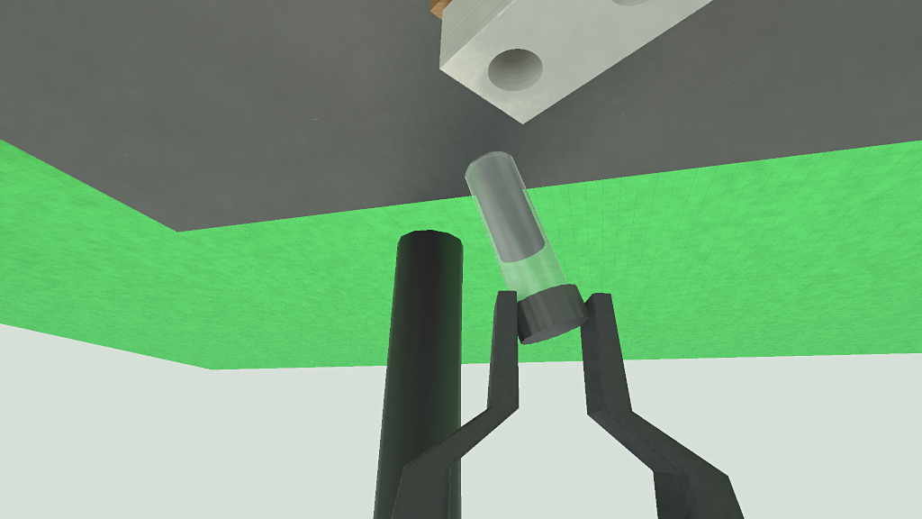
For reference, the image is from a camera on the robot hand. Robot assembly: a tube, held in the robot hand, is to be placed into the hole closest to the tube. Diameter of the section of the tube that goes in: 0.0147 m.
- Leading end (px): [488, 166]
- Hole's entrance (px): [515, 71]
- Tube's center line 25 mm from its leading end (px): [518, 241]
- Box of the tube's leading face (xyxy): [466, 151, 509, 179]
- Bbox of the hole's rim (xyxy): [487, 48, 542, 91]
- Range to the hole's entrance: 14.2 cm
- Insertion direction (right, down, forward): [0.03, -0.92, 0.39]
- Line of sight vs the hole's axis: 45 degrees
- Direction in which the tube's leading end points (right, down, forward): [-0.31, -0.88, 0.36]
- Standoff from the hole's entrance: 25.4 mm
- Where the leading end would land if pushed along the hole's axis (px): [488, 97]

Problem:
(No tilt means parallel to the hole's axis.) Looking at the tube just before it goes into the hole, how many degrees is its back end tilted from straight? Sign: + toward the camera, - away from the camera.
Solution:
-3°

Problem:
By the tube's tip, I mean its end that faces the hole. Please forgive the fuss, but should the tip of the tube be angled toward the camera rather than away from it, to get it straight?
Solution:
No

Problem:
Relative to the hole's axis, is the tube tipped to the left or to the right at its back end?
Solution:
Right

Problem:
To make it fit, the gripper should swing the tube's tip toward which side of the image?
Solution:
Right

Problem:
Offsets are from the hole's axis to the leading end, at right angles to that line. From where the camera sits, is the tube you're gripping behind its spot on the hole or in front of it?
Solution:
Behind
